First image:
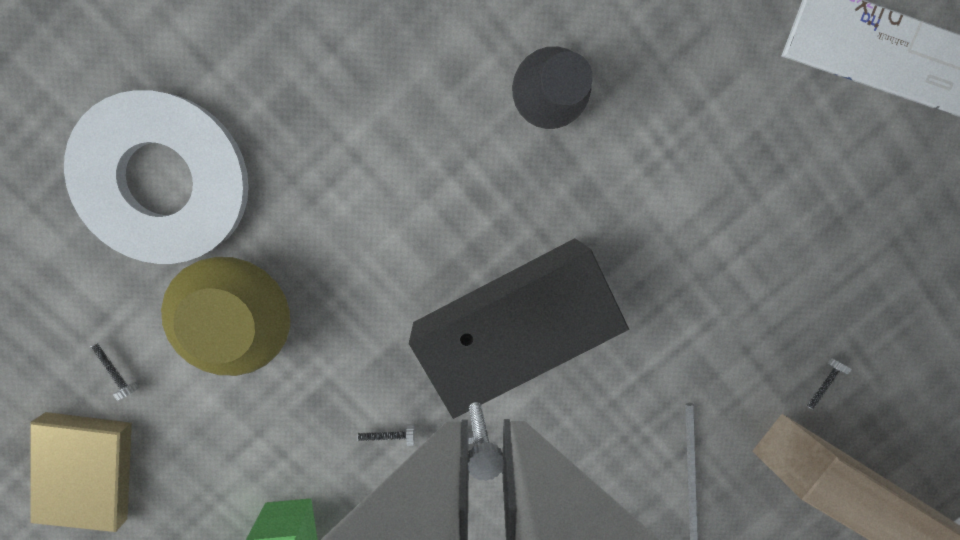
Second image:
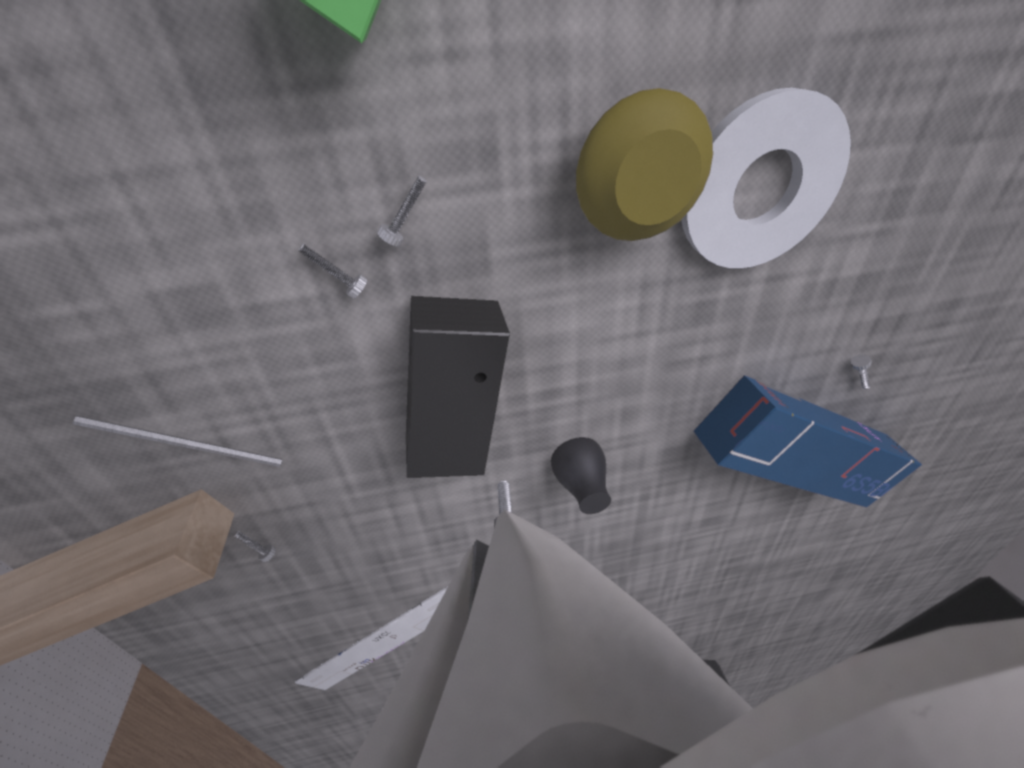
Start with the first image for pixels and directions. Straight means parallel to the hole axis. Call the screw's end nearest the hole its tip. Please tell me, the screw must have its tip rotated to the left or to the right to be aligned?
To the right.
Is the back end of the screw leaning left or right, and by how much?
Right, 2.8°
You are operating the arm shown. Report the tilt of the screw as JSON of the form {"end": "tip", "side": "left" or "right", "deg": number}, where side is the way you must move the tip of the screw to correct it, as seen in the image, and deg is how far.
{"end": "tip", "side": "right", "deg": 2.8}
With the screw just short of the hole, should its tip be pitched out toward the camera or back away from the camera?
Back away from the camera
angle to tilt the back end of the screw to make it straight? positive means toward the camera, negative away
+6.6°
